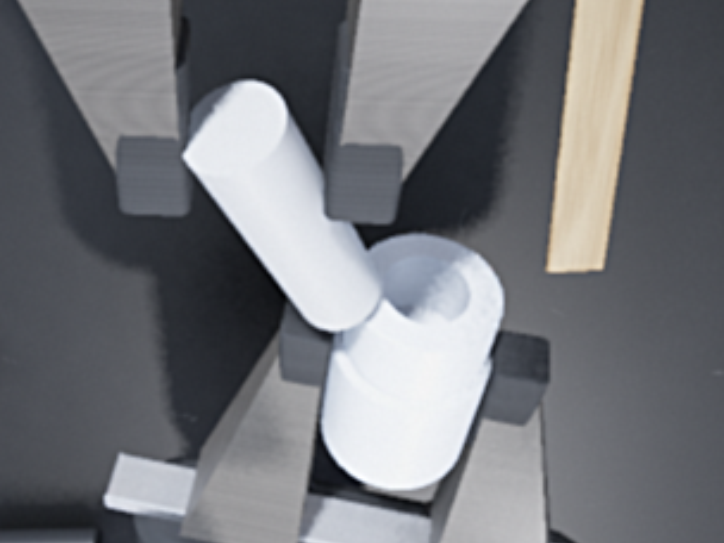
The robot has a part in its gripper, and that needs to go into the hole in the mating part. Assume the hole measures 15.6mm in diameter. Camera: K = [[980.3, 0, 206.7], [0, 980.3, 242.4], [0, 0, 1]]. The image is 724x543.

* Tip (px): (338, 290)
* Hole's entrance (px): (426, 289)
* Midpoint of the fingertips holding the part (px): (257, 193)
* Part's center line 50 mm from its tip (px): (236, 134)
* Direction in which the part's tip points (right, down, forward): [0.38, 0.45, 0.81]
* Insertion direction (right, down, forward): [0.01, 0.65, 0.76]
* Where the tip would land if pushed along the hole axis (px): (337, 301)
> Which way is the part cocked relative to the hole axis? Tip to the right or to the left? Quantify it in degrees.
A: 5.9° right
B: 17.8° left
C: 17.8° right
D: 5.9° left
C
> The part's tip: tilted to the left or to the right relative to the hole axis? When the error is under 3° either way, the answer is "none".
Right
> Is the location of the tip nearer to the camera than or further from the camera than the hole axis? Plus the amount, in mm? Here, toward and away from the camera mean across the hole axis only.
Nearer, 7 mm
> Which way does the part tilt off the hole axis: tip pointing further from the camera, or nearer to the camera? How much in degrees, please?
Further, 16.8°
